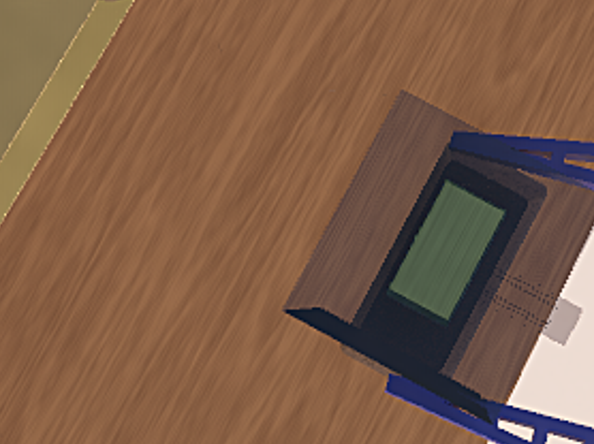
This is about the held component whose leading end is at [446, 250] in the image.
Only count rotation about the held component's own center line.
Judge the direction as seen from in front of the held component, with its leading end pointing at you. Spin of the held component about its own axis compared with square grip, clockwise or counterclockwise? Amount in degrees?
13° clockwise
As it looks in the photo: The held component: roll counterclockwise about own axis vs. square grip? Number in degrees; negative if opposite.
-13
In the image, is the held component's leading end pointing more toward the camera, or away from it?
Toward
